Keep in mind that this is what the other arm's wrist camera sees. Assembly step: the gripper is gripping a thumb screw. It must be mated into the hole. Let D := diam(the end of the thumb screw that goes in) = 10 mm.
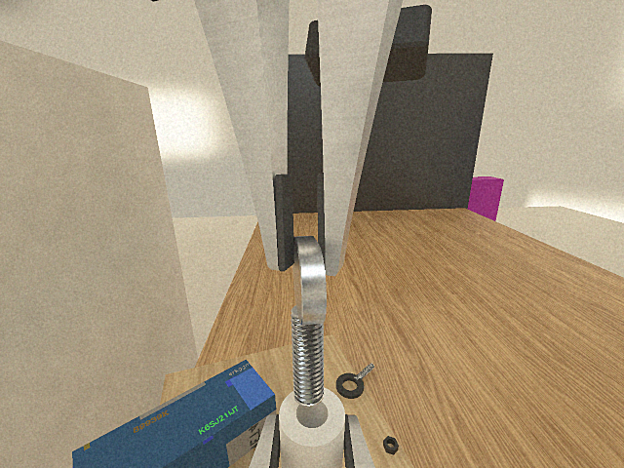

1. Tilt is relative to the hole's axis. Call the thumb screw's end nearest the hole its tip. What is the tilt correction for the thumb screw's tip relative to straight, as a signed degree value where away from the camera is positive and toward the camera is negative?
+7°
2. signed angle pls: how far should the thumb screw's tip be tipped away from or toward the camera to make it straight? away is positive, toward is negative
+7°
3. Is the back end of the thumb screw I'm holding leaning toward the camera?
No.
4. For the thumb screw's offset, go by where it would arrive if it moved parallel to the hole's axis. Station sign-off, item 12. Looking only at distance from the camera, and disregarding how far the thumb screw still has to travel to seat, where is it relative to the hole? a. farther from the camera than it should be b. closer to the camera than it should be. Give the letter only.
b
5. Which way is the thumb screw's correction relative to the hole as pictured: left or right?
Right
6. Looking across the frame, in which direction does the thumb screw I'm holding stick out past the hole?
To the left.
